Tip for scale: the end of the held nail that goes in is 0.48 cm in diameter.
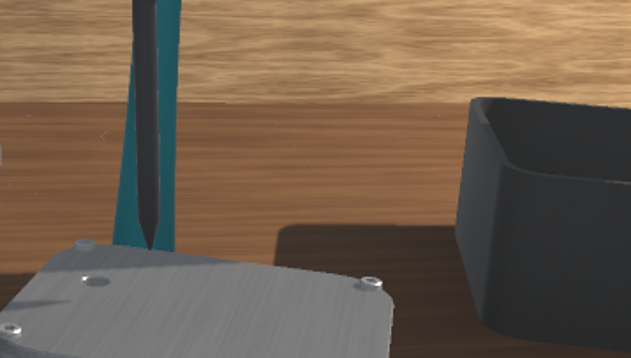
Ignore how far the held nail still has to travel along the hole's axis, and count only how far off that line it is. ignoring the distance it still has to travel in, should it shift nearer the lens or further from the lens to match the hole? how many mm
further from the lens, 7.3 mm

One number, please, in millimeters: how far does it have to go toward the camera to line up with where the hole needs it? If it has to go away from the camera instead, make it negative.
-7.3 mm

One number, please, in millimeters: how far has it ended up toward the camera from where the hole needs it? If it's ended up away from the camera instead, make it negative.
+7.3 mm

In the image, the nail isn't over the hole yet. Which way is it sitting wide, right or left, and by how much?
Right, 11.3 mm

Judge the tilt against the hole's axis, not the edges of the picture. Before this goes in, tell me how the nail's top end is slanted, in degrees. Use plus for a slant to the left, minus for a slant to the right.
+5°

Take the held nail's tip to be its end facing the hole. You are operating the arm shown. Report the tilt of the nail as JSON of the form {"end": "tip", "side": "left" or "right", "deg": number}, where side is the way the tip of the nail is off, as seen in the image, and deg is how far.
{"end": "tip", "side": "right", "deg": 5}

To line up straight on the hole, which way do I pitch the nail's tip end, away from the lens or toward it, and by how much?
Toward the lens, 6°

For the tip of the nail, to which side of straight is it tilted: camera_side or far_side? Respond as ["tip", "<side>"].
["tip", "far_side"]
